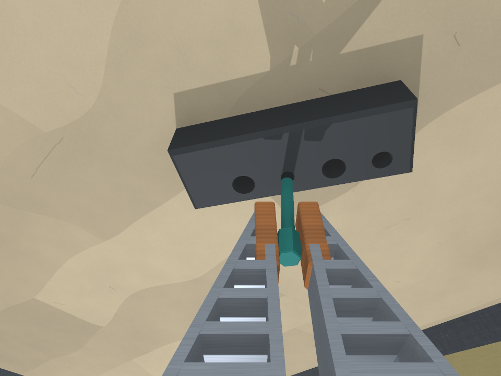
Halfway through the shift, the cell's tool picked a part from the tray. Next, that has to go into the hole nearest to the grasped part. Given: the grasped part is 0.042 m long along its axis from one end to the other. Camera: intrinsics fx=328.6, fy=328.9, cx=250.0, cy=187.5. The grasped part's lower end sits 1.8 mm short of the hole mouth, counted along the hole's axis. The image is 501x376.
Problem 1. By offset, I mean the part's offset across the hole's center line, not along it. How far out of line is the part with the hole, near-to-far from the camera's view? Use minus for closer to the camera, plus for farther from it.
+0.8 mm

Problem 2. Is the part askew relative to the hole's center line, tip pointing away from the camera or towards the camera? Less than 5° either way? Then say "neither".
neither

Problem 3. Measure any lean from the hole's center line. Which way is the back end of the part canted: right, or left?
It's canted left.
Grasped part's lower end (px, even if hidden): (286, 181)
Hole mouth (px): (287, 177)
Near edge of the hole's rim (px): (287, 171)
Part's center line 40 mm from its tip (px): (288, 253)
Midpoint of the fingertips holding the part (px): (285, 213)
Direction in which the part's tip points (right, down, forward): [0.08, -0.61, 0.79]
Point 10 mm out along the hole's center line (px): (289, 192)
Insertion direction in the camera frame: [0.02, -0.63, 0.78]
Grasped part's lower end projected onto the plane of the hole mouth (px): (286, 178)
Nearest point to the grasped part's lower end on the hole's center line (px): (287, 179)
